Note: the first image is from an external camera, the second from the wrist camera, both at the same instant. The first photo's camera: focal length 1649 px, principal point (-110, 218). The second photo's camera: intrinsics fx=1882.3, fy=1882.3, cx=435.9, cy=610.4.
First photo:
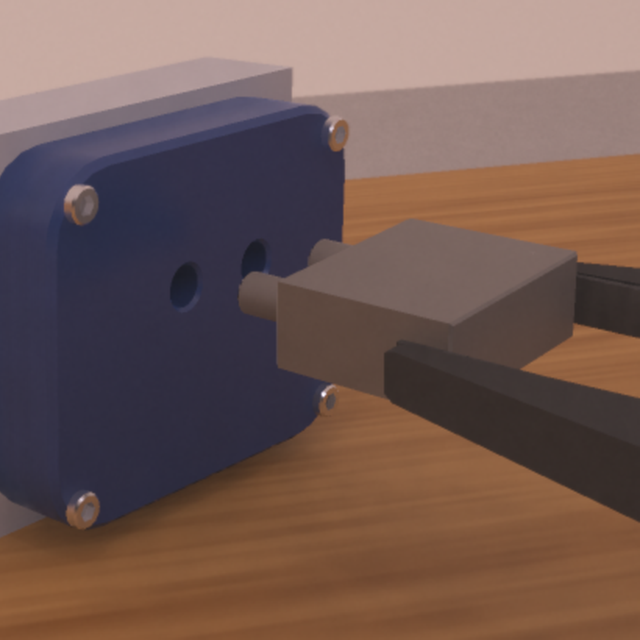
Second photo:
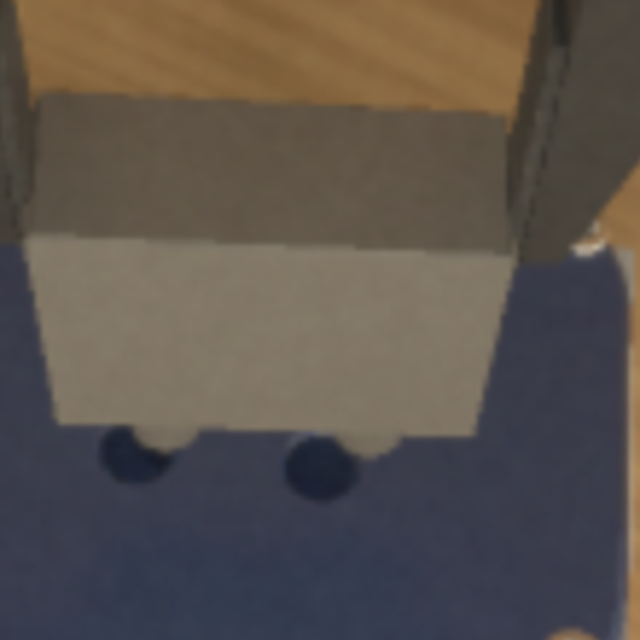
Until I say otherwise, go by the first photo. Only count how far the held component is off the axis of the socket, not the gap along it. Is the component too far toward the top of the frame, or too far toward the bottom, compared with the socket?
Too far toward the top
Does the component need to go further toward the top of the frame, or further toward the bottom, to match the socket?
Further toward the bottom
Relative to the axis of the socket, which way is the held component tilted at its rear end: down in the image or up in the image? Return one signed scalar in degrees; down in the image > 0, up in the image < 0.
0
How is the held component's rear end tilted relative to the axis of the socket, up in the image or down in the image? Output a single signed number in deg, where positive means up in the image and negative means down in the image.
0
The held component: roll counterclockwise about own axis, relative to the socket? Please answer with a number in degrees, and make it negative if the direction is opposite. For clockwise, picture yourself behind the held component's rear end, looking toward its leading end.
4
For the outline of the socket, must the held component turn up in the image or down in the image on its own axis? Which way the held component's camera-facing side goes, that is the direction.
up
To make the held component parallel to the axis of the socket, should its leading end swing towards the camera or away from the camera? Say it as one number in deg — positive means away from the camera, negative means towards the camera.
1
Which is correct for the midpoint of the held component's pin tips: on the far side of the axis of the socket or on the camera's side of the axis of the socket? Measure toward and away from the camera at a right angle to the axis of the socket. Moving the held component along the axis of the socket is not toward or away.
camera's side
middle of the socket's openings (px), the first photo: (222, 274)
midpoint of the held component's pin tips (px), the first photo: (283, 275)
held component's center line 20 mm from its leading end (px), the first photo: (404, 304)
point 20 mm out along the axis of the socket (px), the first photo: (332, 301)
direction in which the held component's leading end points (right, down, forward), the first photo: [-0.67, -0.18, 0.72]
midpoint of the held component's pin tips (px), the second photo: (267, 424)
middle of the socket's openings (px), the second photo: (229, 455)
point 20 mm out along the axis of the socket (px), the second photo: (231, 348)
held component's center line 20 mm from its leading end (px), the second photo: (270, 300)
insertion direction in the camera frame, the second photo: [-0.11, 0.38, 0.92]
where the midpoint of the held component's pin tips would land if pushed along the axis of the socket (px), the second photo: (262, 493)
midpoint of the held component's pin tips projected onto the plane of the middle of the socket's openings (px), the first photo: (208, 257)
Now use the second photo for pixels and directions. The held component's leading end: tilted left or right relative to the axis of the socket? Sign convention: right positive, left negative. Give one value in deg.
1
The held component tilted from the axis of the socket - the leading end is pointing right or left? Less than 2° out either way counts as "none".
none
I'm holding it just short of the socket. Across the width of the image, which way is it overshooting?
To the right.
